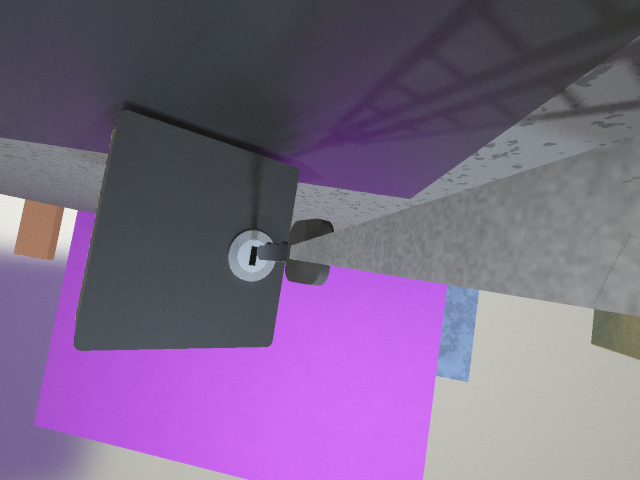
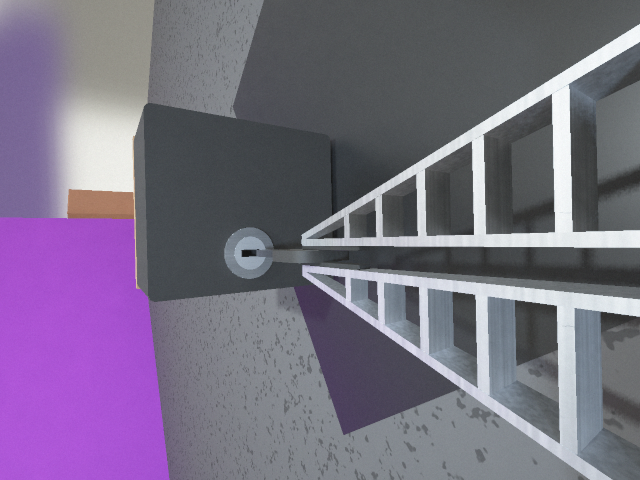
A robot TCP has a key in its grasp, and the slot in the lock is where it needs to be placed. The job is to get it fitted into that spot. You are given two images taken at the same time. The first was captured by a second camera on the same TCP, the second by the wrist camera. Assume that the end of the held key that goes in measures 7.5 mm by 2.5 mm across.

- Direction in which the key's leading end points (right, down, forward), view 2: [-0.58, 0.01, 0.82]

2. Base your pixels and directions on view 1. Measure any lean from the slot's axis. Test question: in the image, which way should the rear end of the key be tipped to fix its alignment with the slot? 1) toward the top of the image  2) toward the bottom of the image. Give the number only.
2

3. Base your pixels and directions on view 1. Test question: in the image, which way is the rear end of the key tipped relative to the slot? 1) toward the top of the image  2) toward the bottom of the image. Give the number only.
1
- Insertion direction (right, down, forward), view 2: [-0.54, 0.01, 0.84]

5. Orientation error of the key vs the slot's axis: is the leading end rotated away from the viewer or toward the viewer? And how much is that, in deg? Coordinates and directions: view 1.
0.0°

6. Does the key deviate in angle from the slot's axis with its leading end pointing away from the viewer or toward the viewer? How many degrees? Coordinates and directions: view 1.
0.0°
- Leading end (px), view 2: [261, 252]
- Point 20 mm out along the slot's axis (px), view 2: [271, 254]
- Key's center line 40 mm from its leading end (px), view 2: [319, 255]
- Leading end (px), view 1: [259, 250]
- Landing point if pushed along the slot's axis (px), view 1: [254, 249]
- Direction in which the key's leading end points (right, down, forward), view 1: [-0.58, 0.01, 0.82]
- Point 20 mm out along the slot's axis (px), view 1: [276, 259]
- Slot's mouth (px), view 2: [250, 253]
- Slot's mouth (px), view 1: [253, 255]
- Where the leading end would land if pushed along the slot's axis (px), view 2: [256, 252]

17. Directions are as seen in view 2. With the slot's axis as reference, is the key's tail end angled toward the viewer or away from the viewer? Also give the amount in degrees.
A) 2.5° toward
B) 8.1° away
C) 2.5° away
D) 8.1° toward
C
